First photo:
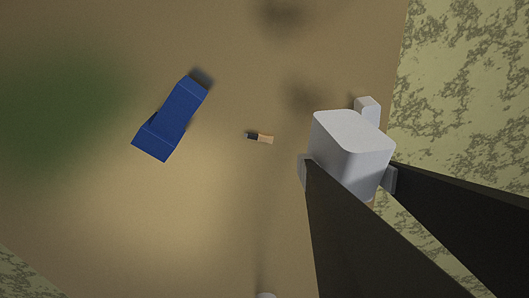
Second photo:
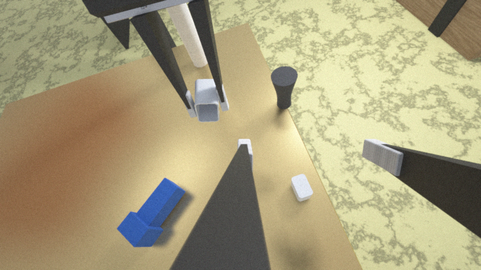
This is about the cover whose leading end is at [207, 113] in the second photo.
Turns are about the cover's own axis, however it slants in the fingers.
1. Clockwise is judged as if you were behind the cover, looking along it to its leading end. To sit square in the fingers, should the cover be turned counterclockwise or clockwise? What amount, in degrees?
clockwise, 14°

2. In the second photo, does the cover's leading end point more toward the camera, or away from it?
toward

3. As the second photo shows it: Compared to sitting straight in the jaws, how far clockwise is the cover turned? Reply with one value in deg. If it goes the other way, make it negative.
+14
